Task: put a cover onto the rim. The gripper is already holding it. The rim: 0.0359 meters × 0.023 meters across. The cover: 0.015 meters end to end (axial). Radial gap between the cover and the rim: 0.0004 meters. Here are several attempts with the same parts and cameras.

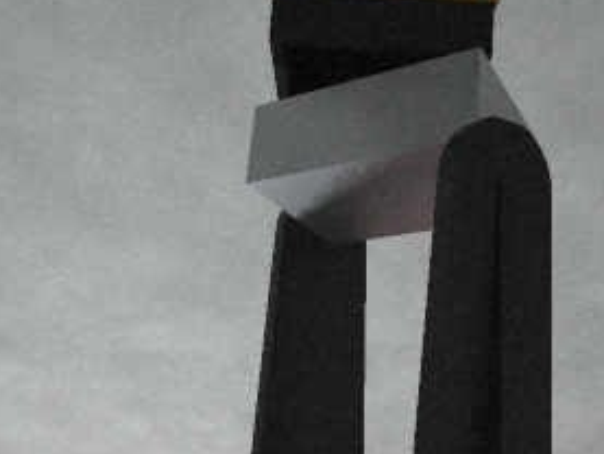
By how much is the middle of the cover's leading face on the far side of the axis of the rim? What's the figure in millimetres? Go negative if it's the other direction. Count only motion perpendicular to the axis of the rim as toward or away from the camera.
-0.7
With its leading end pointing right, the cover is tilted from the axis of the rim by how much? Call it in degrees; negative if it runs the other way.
+1
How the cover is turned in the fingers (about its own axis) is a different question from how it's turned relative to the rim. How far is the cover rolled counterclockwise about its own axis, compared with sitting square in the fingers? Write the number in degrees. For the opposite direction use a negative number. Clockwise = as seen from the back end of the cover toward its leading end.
-26

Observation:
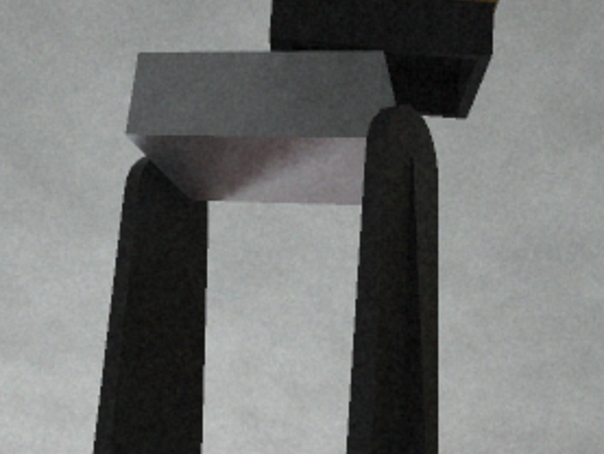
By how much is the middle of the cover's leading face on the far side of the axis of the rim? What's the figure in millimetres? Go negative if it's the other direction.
+2.8
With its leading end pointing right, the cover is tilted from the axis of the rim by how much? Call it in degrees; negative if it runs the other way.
+2
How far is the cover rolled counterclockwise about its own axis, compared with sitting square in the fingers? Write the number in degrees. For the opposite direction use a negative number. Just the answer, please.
-20

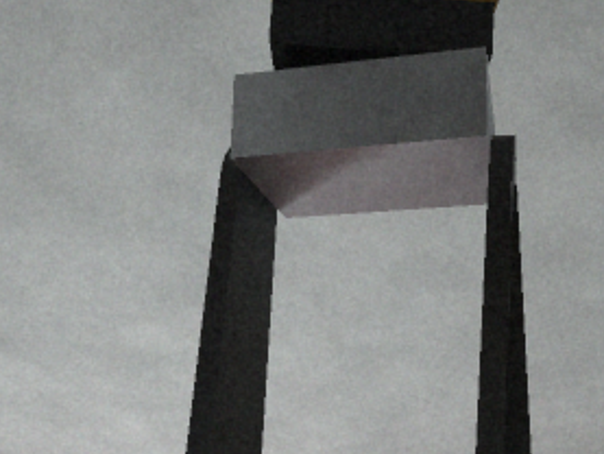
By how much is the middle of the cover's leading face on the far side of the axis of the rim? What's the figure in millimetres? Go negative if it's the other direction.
+0.3
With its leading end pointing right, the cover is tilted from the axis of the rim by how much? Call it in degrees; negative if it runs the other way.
-3
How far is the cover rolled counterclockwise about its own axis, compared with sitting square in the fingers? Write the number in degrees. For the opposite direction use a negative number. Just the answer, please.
0

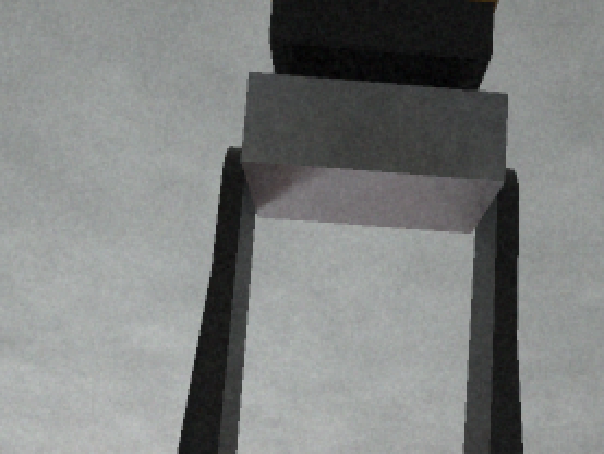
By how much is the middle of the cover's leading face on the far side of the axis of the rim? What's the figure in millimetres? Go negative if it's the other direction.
0.0
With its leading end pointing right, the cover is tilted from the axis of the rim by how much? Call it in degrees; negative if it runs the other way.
0
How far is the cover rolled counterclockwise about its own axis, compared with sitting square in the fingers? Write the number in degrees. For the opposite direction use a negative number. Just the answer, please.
0

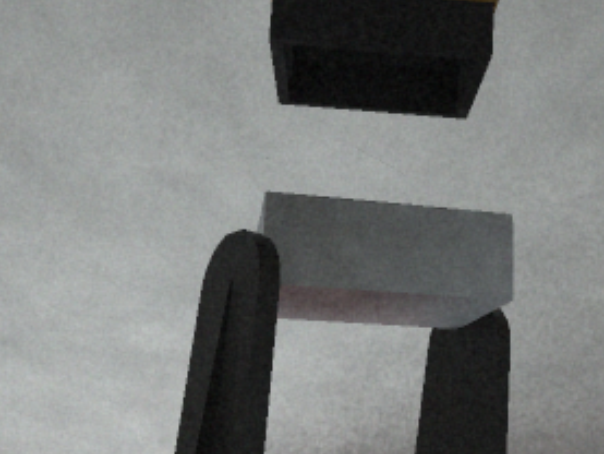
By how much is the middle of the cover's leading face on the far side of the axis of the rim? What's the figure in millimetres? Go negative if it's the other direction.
+5.0
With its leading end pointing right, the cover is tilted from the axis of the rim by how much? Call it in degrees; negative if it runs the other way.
-2
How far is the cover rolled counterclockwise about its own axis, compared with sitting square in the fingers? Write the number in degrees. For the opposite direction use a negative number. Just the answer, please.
+27

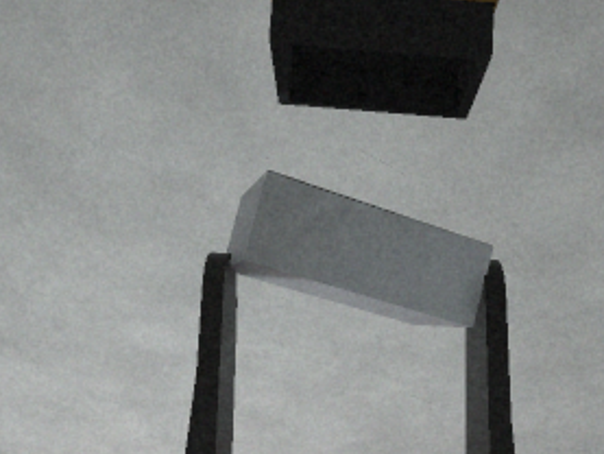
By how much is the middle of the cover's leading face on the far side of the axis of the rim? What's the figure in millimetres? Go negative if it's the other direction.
+7.7
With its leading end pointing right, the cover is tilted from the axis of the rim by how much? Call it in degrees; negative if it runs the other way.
+11
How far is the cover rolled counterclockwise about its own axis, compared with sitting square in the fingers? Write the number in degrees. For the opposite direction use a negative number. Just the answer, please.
-15
